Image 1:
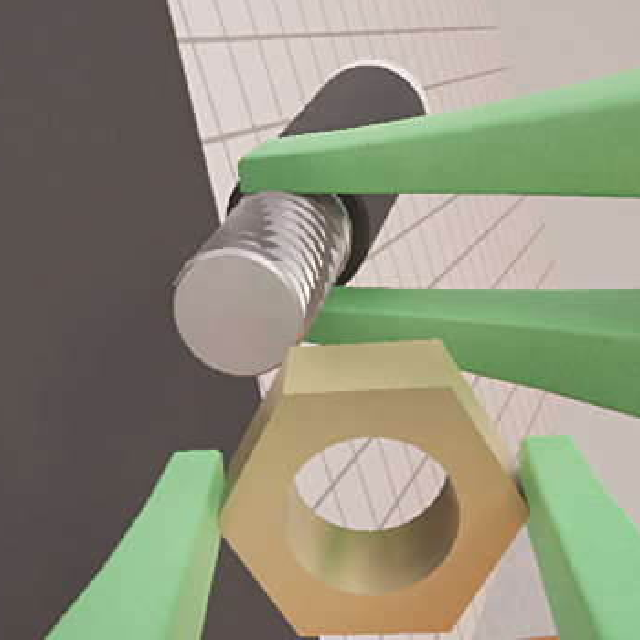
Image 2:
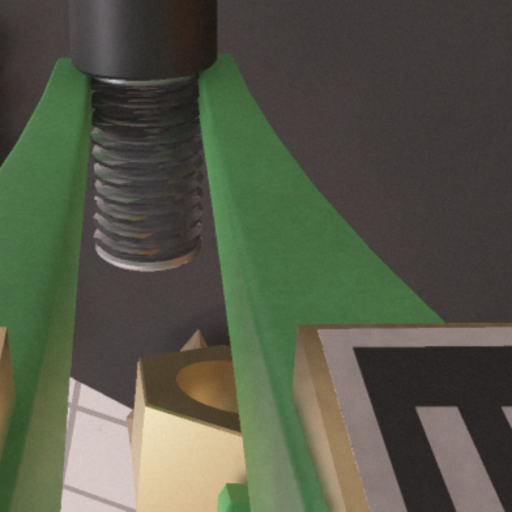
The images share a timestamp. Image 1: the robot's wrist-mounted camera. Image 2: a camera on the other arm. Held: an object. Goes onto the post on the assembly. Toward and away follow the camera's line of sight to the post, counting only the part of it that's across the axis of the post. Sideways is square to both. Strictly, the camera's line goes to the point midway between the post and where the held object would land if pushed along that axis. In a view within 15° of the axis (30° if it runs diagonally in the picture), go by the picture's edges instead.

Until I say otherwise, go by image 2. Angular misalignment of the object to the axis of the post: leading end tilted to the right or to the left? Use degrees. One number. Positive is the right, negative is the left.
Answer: 5
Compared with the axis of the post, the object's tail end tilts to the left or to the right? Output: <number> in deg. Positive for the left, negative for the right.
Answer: 5
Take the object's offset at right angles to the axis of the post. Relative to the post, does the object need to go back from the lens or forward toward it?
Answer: Back from the lens, 15.7 mm.
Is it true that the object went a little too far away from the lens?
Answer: No
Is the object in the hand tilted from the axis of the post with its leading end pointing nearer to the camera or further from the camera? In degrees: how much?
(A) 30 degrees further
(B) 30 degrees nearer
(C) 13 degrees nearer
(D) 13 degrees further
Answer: D
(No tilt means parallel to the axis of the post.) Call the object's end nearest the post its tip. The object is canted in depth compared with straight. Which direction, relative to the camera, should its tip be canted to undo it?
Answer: Toward the camera
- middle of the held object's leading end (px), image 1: [368, 460]
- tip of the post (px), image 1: [235, 316]
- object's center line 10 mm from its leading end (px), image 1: [370, 502]
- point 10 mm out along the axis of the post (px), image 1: [208, 355]
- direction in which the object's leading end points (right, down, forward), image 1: [0.09, -0.46, 0.88]
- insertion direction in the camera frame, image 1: [0.28, -0.55, 0.78]
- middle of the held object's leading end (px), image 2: [240, 385]
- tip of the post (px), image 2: [148, 247]
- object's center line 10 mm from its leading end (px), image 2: [233, 459]
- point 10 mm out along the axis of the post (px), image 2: [150, 307]
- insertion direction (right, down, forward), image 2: [-0.04, -0.95, -0.30]
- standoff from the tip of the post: 11.8 mm
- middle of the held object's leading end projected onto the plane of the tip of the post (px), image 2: [241, 304]
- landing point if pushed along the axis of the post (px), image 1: [389, 407]
